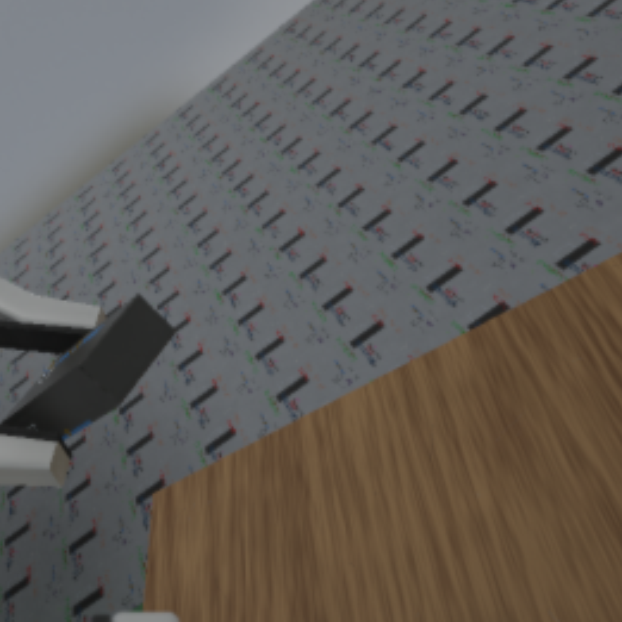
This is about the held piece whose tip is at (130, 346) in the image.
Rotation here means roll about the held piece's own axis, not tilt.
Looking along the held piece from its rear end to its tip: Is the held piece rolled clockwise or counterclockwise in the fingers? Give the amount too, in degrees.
20° counterclockwise
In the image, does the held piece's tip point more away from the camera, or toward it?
Toward
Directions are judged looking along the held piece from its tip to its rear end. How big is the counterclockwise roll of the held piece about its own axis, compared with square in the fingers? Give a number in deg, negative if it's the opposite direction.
-20
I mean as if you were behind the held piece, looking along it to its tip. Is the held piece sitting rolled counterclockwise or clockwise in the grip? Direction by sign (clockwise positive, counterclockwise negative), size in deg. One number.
-20
